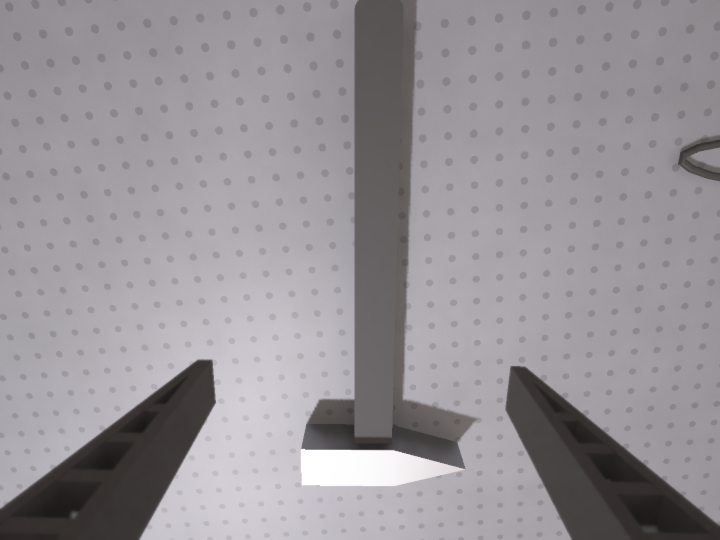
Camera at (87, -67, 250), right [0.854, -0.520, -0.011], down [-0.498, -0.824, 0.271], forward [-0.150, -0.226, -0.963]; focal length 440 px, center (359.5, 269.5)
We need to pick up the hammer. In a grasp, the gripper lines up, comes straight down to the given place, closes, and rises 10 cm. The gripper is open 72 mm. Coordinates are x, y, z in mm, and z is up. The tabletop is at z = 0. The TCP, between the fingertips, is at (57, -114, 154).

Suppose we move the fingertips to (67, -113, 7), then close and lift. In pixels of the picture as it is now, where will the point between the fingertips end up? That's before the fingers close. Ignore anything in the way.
(376, 238)

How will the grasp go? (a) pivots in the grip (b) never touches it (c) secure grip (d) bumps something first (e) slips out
a
